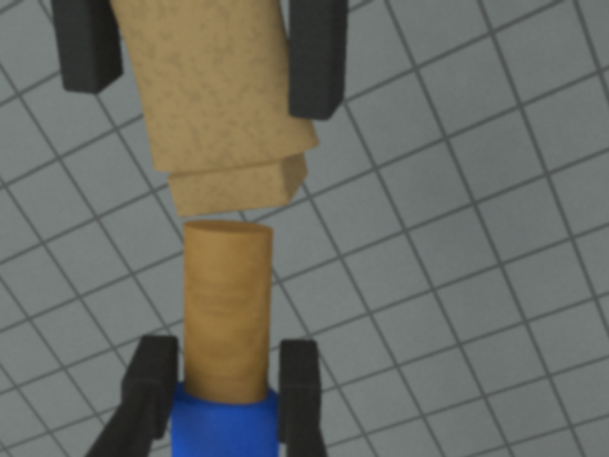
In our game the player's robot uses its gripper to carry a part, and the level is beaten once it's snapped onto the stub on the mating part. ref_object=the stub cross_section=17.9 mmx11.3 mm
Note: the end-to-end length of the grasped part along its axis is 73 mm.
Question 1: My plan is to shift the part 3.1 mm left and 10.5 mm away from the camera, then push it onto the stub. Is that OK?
No. That move goes the wrong way. Tilt the part's back end 15° right and 9° away from the camera, pivoting on its leading end. Move the part 3.1 mm left and 10.5 mm towards the camera. Then slide it straight on.

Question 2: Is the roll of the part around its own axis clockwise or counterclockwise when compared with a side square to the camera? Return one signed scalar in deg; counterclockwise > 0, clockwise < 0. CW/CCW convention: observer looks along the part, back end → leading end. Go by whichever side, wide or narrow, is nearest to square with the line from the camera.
-22

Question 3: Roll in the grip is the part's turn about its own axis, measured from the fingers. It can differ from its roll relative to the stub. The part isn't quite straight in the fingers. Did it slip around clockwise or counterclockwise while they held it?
It slipped around counterclockwise, 2 degrees.

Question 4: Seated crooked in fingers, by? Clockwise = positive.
-2°

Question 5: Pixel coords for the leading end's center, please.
[244, 195]

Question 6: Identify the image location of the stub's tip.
[227, 226]

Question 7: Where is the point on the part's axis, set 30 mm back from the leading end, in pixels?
[205, 45]

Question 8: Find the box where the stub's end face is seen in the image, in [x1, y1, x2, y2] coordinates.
[183, 219, 273, 233]

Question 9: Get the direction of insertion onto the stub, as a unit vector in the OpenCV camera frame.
[-0.03, 0.95, 0.32]

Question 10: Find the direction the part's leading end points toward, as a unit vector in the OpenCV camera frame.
[0.22, 0.86, 0.47]

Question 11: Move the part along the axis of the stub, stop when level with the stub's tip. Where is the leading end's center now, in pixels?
[243, 215]

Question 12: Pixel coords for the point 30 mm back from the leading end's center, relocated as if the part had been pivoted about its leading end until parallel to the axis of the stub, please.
[247, 38]

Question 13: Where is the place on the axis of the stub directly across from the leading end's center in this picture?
[228, 204]
